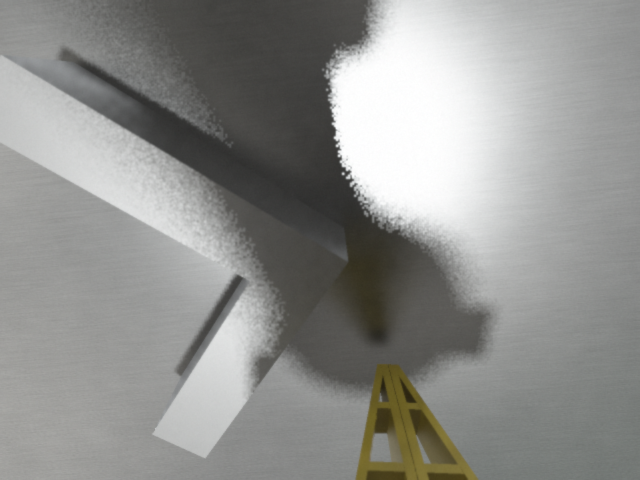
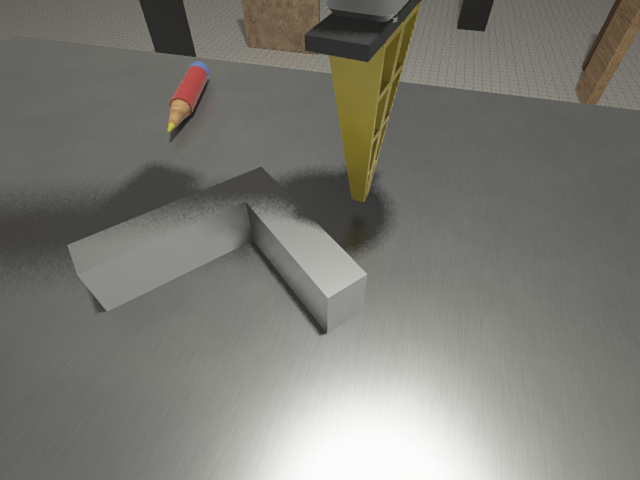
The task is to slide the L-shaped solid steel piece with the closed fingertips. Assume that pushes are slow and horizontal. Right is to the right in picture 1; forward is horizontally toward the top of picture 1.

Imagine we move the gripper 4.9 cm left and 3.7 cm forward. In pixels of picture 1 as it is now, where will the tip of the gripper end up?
(257, 287)

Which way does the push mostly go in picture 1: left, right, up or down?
left

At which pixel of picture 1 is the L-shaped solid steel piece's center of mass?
(210, 261)

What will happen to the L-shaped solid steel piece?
It slides along with almost no turn.
